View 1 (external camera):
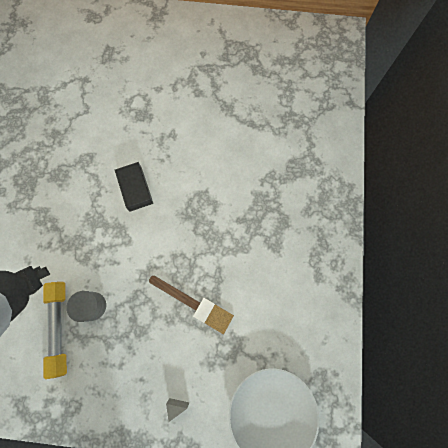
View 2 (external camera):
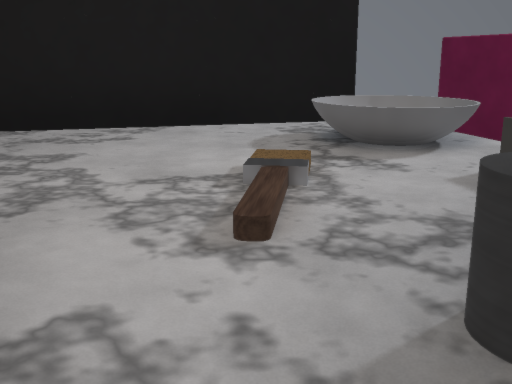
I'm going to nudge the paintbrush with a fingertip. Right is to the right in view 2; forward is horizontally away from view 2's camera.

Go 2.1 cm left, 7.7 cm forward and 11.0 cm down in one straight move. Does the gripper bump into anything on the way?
No.
